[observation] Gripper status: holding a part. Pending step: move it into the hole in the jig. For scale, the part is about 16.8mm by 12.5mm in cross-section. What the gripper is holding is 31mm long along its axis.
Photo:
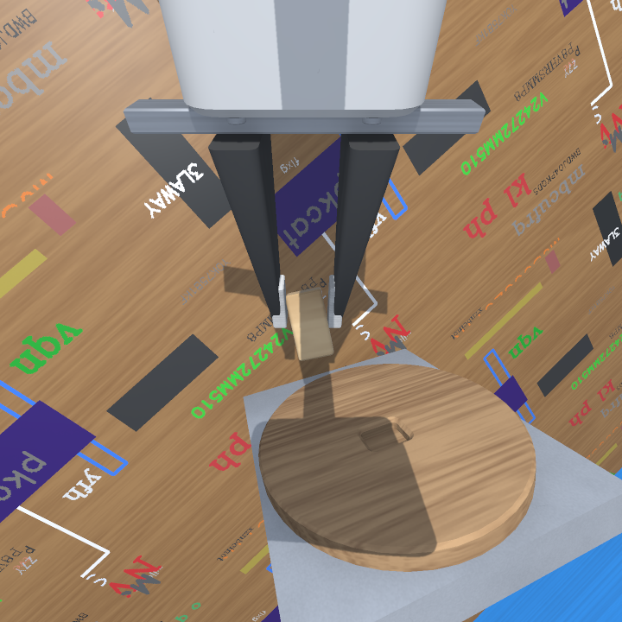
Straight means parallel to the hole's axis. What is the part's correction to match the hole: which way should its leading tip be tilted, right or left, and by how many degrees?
Left, 3 degrees

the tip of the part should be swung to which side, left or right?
left

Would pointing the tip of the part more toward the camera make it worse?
Yes

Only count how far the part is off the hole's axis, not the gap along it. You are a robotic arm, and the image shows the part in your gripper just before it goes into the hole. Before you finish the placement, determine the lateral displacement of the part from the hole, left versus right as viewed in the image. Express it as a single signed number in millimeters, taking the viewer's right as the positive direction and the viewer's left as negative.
-25.3 mm

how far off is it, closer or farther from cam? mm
farther, 22.6 mm

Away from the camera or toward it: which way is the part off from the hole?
away

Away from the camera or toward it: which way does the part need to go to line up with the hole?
toward
